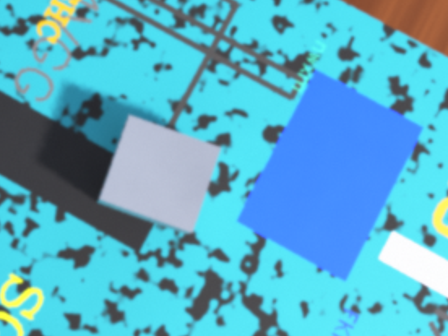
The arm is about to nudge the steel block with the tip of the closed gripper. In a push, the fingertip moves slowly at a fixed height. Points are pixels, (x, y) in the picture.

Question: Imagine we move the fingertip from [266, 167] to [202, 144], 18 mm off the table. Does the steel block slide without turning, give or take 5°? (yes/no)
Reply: no
